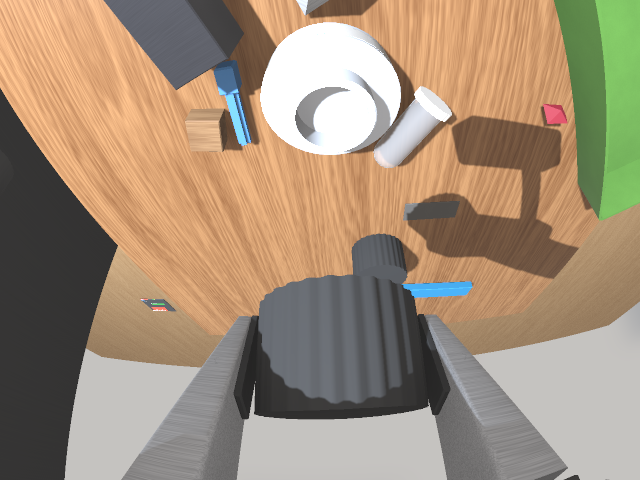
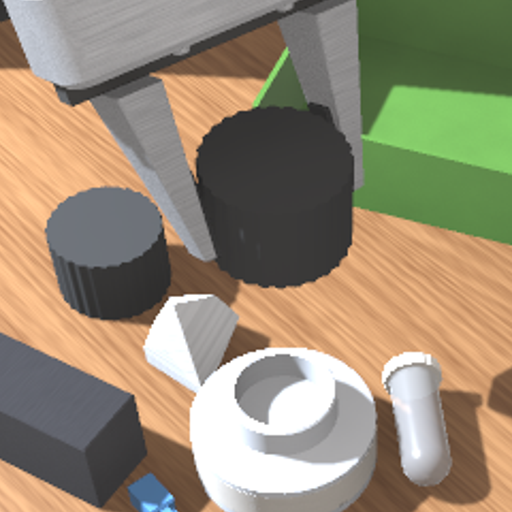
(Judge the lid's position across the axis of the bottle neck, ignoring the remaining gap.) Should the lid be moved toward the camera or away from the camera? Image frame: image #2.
away from the camera

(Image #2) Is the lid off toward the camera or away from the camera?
toward the camera

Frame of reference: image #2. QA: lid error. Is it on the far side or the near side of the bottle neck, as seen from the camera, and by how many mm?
Near side, 8.7 mm

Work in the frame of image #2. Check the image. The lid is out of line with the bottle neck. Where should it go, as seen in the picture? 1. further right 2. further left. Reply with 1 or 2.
2

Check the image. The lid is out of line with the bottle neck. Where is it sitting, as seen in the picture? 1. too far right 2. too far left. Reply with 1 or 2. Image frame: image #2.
1

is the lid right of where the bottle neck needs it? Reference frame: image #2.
yes

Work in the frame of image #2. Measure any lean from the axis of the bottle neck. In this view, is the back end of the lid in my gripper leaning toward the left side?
No

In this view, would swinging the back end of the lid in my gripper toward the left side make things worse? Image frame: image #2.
No

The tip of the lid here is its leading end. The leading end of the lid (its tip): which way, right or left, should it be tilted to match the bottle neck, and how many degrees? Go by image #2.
Right, 2°
